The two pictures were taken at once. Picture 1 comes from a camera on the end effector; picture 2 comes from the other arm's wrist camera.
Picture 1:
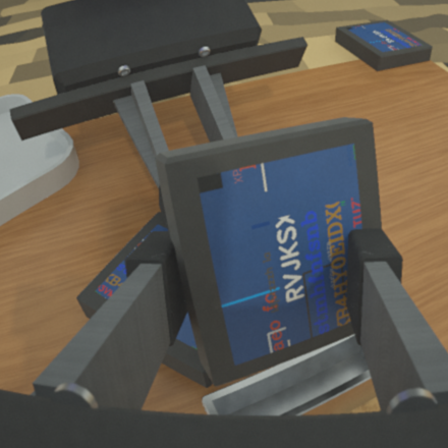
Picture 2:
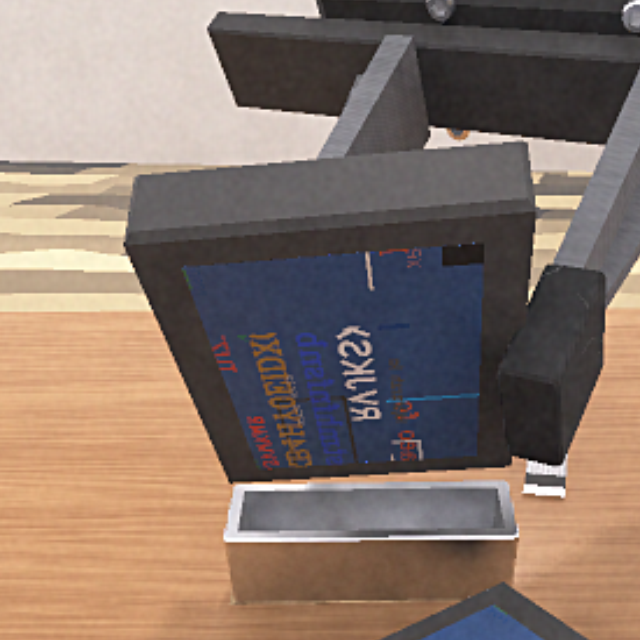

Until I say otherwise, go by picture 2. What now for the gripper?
Swing the held cassette's tail end 5 deg right and 21 deg to the far side, pivoting on its leading end. Move the held cassette 2.5 mm to the far side. Then push it straight in.
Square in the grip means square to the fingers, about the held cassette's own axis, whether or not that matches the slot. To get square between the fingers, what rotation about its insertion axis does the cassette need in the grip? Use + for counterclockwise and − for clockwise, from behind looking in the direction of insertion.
-25°
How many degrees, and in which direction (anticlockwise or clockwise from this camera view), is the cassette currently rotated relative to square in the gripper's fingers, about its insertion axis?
25°, anticlockwise
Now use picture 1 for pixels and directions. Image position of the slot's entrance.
[301, 382]
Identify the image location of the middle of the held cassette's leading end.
[297, 345]
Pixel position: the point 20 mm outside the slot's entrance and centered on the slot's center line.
[301, 341]
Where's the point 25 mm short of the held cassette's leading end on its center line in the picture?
[284, 258]
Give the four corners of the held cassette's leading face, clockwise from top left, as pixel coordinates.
[206, 365], [362, 309], [382, 322], [218, 386]
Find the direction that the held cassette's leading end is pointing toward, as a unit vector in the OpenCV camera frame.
[0.13, 0.97, 0.21]
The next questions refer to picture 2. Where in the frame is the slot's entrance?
[370, 508]
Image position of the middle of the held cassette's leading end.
[368, 450]
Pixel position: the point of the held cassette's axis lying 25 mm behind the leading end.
[353, 355]
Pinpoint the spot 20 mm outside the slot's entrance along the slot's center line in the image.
[369, 418]
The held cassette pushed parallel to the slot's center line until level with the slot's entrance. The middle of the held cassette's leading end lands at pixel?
[370, 517]
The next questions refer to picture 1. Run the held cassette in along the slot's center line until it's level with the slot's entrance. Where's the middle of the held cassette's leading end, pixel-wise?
[298, 375]
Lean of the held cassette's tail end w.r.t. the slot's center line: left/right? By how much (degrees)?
6 deg left
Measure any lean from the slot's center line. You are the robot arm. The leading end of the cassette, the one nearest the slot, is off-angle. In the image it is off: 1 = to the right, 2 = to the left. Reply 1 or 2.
1
